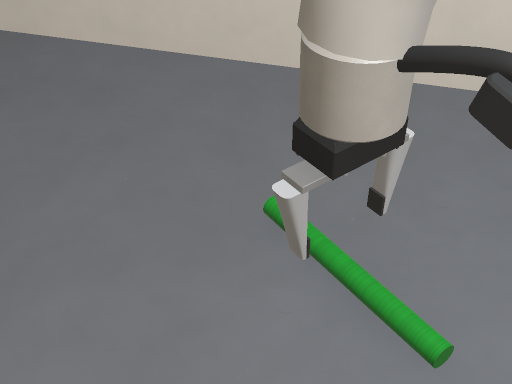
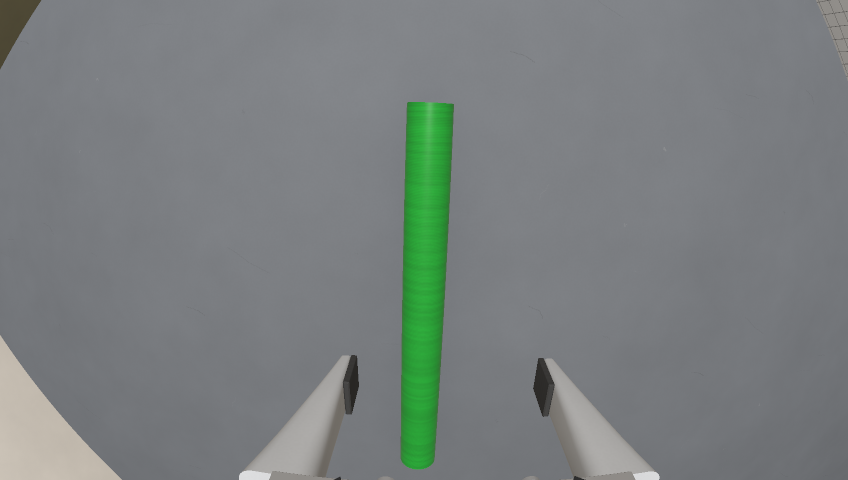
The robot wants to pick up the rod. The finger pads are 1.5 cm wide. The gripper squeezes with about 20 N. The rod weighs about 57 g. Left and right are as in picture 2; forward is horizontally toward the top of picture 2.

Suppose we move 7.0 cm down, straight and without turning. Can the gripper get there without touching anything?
No
